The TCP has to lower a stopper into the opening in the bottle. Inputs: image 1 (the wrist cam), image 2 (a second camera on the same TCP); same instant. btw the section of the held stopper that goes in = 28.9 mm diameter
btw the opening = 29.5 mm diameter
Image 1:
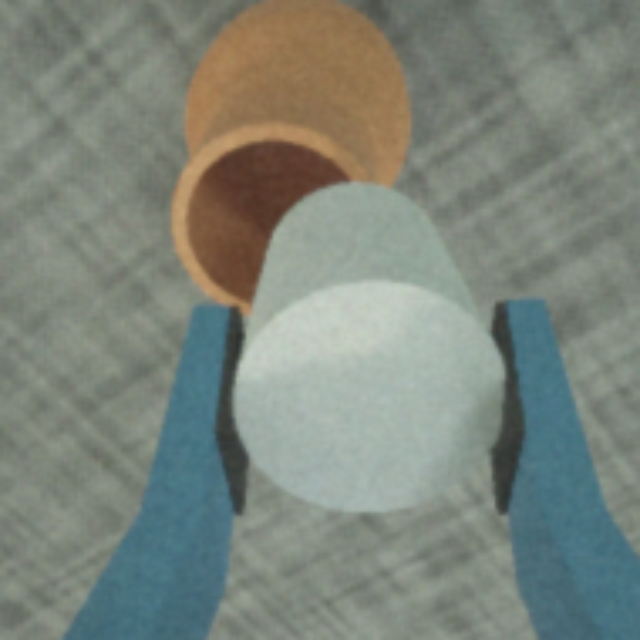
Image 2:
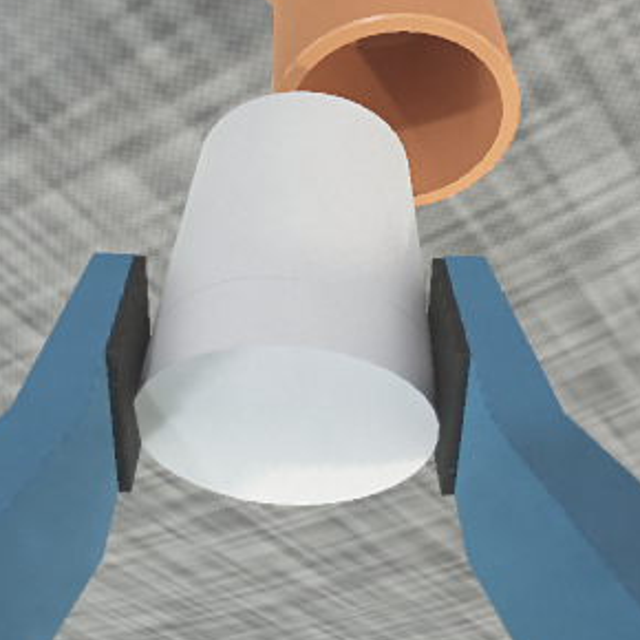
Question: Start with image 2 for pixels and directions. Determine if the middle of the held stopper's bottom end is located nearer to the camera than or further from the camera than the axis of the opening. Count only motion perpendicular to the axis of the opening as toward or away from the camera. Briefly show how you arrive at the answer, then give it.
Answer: Image 2: leading end at [303, 172], opening at [396, 120]
Image 1: leading end at [354, 267], opening at [275, 229]
Let g be the gap along the axis, d the offset away from image 2's camera, and s the offset to the right in image 2
s ≈ -12.6 mm
In image 2 it looks 5.1 mm out along the axis: 0.63 g + 0.77 d + 0.06 s = 5.1
In image 1 it looks 3.0 mm out along the axis: 0.4 g - 0.86 d + 0.32 s = 3.0
Solving: g = 12.3 mm, d = -2.5 mm
Answer: nearer
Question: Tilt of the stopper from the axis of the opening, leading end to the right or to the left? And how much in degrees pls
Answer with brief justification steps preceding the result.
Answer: Leading end at [303, 172]
30 mm back along its center line: [289, 366]
If it were straight, that would be at [304, 362]
The difference has a component of 15.4 px to the left
At about 9.56 px/mm, that's 15.4 / 9.56 = 1.6 mm
Its rear end leans asin(1.6 / 30) = 3° that way, so its leading end points to the right
Answer: 3 degrees right
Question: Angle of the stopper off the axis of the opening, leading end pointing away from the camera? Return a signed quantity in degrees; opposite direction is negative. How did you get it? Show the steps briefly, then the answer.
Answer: If it were straight, the stopper would be seen about 42° from end-on
It's seen about 44° from end-on
Its rear end leans 44 - 42 = 2° further from the camera, so its leading end points nearer to the camera
Answer: -2
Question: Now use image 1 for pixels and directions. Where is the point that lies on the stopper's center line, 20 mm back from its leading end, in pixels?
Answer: [361, 328]
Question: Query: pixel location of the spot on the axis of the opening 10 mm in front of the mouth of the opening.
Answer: [270, 254]
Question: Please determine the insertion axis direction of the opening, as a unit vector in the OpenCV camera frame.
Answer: [0.06, -0.52, 0.85]
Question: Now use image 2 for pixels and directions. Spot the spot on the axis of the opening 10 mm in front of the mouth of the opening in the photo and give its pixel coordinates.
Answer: [402, 169]
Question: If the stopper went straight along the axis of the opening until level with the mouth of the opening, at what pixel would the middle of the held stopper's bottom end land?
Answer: [303, 112]
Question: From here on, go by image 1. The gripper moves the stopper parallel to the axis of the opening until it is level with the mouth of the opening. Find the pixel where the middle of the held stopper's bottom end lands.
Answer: [354, 235]
